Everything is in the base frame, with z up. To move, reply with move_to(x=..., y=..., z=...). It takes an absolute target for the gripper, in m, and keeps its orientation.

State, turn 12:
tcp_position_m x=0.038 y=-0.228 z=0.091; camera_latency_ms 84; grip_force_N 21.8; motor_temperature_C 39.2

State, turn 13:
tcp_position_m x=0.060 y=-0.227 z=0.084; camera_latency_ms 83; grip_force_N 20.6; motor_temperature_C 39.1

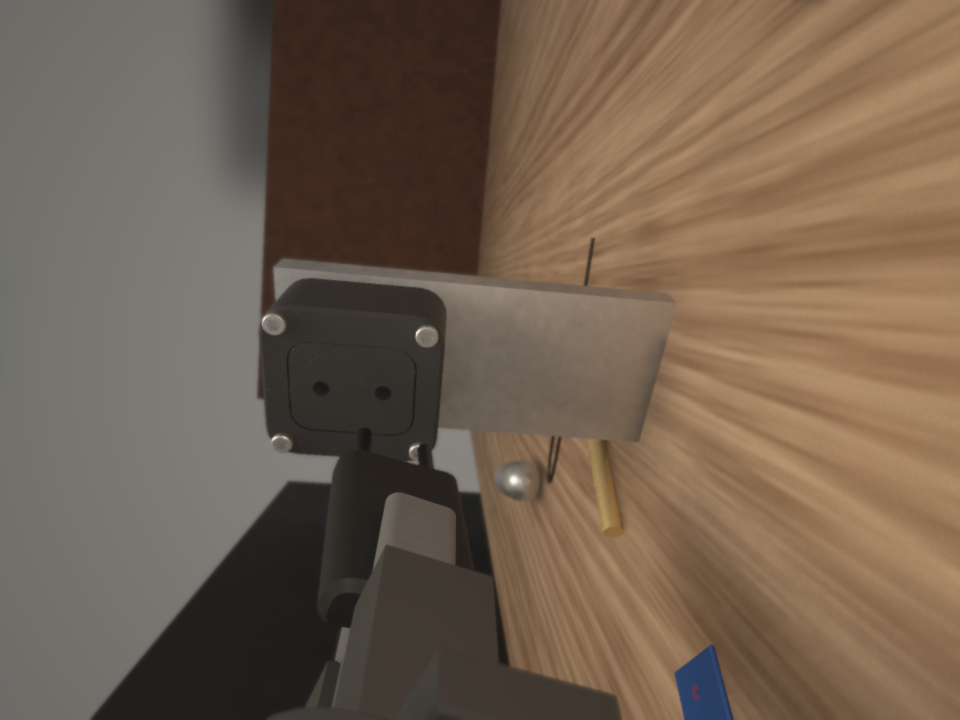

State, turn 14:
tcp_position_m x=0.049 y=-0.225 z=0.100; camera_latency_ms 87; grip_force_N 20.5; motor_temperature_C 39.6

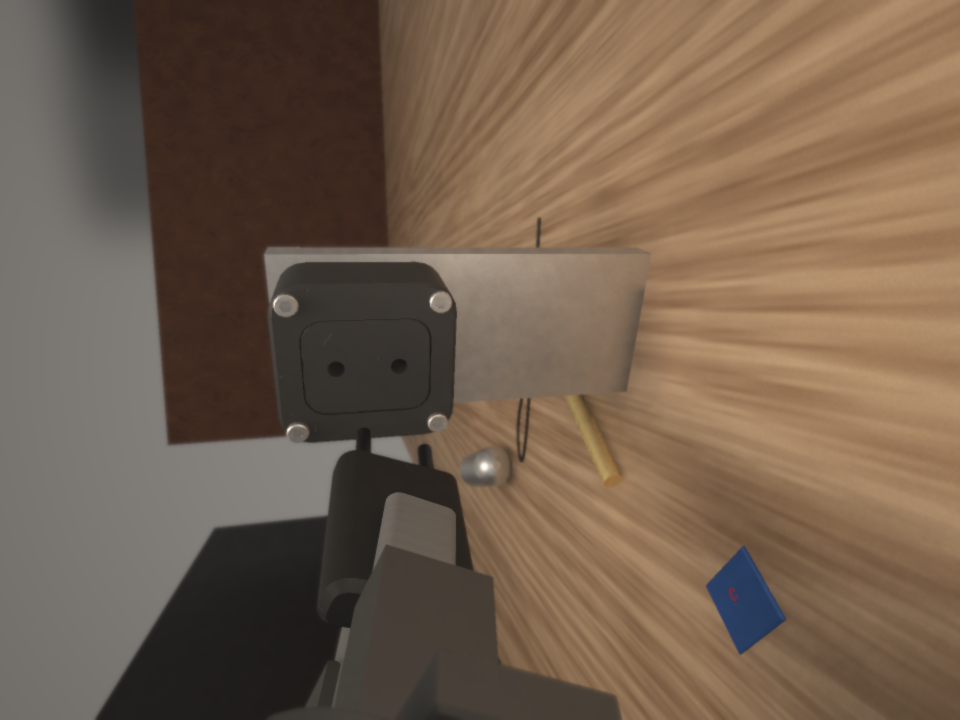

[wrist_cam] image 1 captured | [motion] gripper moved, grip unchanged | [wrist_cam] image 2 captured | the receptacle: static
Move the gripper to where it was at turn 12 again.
move_to(x=0.038, y=-0.228, z=0.091)
